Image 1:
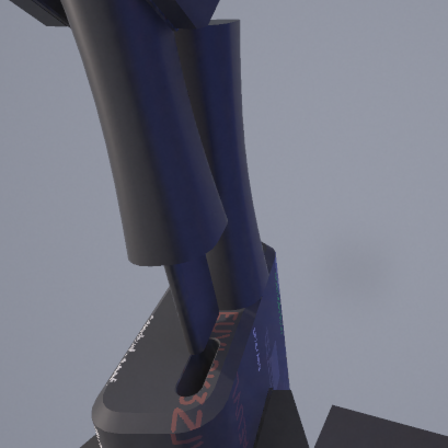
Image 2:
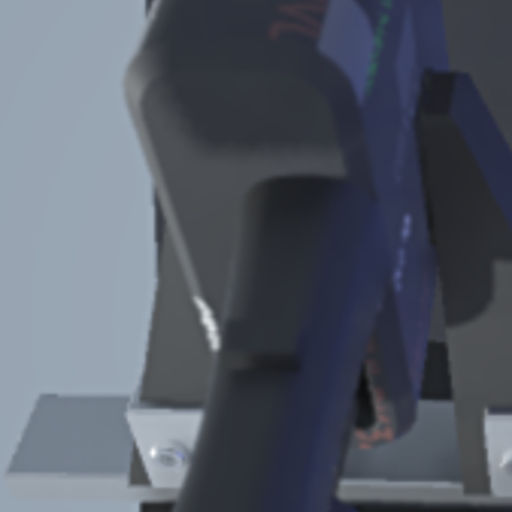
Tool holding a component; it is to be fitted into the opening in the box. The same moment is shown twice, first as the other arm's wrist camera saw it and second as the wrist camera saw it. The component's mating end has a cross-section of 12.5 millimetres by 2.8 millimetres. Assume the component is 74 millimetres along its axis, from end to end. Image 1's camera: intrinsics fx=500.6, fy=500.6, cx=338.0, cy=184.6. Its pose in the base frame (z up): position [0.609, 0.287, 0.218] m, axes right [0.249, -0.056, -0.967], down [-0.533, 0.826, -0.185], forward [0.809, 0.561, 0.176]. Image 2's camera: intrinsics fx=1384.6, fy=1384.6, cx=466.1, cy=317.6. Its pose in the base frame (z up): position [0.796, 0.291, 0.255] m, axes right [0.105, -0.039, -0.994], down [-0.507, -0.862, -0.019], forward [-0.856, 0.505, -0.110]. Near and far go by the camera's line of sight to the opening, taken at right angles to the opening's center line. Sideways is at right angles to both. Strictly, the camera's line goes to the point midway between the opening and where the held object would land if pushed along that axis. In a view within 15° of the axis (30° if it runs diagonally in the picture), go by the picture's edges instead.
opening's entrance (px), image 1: (198, 364)
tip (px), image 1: (205, 331)
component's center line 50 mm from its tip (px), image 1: (131, 51)
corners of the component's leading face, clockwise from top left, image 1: (207, 311), (220, 310), (202, 354), (187, 354)
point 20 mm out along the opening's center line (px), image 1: (180, 264)
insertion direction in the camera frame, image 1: [0.05, 0.93, 0.37]
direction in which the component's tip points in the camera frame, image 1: [0.11, 0.91, 0.39]
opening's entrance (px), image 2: (353, 393)
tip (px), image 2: (339, 377)
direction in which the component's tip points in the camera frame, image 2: [0.15, -0.76, 0.63]
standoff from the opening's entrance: 2.5 mm
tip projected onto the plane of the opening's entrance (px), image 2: (342, 360)
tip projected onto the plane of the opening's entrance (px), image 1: (206, 342)

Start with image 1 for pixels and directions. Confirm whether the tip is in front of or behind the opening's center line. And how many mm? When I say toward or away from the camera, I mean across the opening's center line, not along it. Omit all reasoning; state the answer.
behind, 5.4 mm

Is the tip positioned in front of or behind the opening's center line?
behind

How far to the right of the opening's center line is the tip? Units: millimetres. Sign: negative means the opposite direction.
2.0

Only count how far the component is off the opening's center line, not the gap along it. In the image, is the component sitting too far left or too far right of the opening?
Right

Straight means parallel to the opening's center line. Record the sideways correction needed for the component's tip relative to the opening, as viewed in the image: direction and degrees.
Left, 3.7°

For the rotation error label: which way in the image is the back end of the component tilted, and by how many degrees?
Left, 3.7°

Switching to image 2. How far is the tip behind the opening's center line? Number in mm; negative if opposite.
-5.5

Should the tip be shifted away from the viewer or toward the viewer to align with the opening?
away
